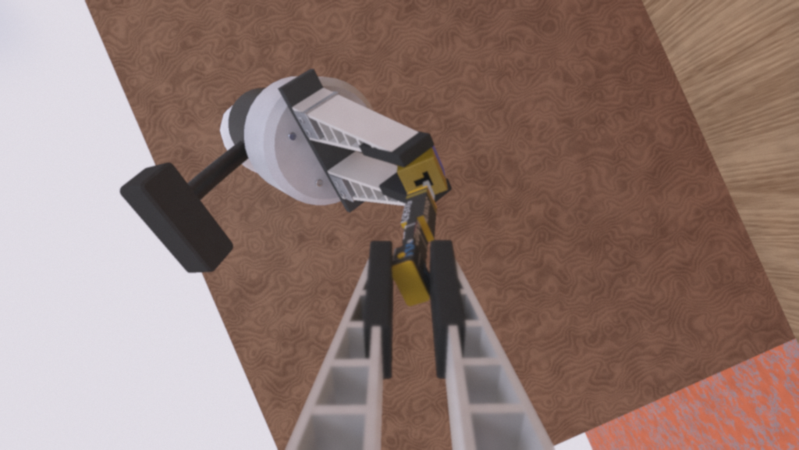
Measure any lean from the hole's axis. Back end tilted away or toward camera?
toward
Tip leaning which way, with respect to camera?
Away from the camera.
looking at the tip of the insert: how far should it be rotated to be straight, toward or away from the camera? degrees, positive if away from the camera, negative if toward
-6°
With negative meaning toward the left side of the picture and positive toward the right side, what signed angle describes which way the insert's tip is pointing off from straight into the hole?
+5°
